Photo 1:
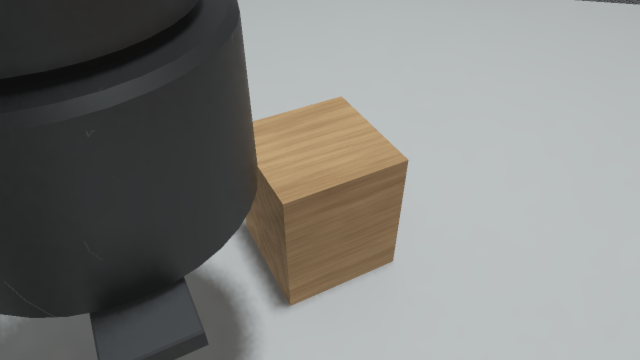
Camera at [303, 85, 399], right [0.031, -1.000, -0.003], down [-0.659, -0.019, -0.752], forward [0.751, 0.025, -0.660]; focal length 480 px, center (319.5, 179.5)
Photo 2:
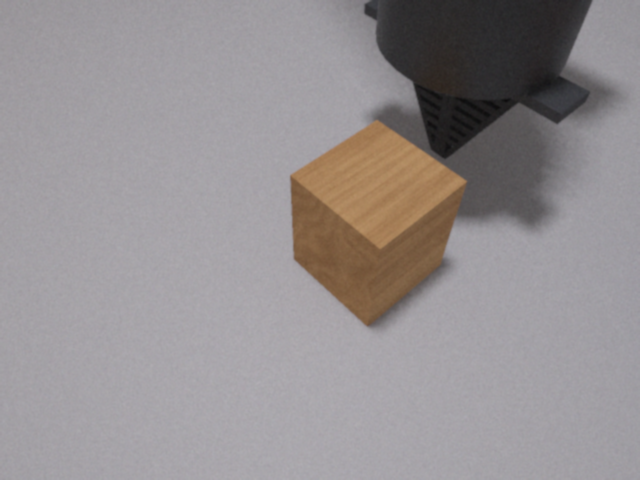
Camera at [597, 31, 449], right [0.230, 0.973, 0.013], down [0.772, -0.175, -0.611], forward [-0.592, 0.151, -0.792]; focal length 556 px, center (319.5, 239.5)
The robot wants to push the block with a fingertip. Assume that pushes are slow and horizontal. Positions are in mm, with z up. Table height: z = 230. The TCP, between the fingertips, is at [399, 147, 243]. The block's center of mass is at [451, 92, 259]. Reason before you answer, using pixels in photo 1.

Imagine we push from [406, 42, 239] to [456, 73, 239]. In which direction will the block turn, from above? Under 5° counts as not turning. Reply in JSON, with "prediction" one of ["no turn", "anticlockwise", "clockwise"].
Center of mass: [316, 197]
Path: [445, 320] to [358, 222]
Looking along the push, its line passes 18 mm right of the center of mass.
Pushing on the right turns it counterclockwise.
Answer: {"prediction": "anticlockwise"}
